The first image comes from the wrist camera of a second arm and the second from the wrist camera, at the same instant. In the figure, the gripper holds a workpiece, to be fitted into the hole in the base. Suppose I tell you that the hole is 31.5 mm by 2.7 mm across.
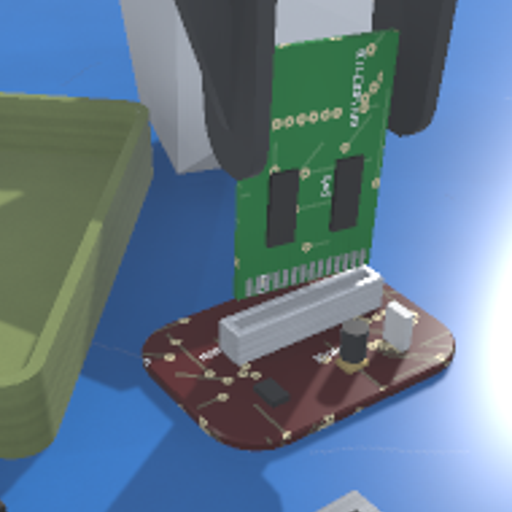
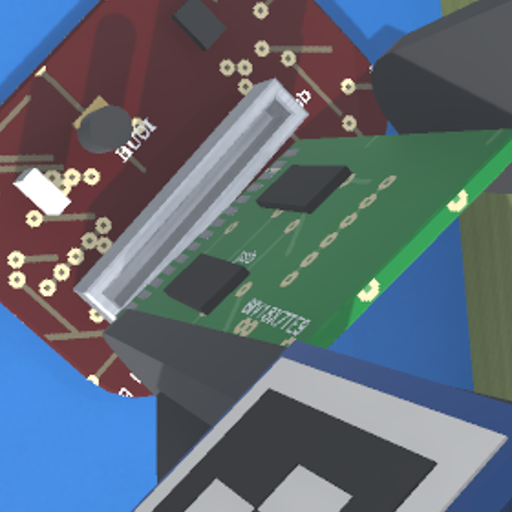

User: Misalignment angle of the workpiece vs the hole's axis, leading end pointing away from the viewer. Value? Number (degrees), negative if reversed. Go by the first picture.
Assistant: -2.7
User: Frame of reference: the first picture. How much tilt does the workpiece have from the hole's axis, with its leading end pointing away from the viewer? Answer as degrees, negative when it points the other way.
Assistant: -2.7
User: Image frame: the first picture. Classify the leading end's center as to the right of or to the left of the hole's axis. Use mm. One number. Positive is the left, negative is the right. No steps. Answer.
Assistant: 0.4
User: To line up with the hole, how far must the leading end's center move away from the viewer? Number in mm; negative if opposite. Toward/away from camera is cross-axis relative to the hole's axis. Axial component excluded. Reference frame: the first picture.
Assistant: -3.7
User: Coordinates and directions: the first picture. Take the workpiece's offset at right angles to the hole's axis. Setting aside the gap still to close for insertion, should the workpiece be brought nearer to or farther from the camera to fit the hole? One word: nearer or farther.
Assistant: nearer
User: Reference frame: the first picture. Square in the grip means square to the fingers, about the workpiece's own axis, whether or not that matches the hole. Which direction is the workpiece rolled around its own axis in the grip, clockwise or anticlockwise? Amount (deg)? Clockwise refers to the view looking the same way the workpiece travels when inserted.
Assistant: 0.0°
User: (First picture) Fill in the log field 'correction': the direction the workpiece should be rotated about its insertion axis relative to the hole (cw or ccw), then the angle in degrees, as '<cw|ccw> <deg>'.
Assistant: ccw 4.2
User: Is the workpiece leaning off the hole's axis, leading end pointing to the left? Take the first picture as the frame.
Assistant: yes
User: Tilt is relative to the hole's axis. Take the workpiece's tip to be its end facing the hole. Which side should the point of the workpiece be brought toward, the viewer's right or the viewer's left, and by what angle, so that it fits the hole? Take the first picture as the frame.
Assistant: The viewer's right, 1.6°
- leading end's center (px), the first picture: [303, 280]
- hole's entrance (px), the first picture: [304, 297]
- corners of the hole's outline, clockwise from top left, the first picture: [232, 320], [363, 269], [371, 275], [240, 327]
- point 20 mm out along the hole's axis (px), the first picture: [309, 201]
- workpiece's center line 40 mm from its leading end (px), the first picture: [320, 68]
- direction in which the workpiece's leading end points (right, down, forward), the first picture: [-0.06, 0.75, 0.66]
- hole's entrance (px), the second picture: [200, 201]
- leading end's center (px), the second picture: [211, 231]
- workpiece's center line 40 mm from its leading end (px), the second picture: [364, 265]
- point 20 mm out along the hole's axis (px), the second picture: [263, 198]
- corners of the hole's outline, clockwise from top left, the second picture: [276, 98], [292, 113], [122, 308], [105, 292]
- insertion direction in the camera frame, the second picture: [-0.30, -0.04, 0.95]
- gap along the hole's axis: 1.3 mm
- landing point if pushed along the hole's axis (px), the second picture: [208, 231]
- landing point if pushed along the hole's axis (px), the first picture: [302, 286]
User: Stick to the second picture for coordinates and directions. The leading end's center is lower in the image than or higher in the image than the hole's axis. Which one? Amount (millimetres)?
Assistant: lower, 3.6 mm
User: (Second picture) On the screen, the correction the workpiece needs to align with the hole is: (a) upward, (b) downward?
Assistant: (a) upward
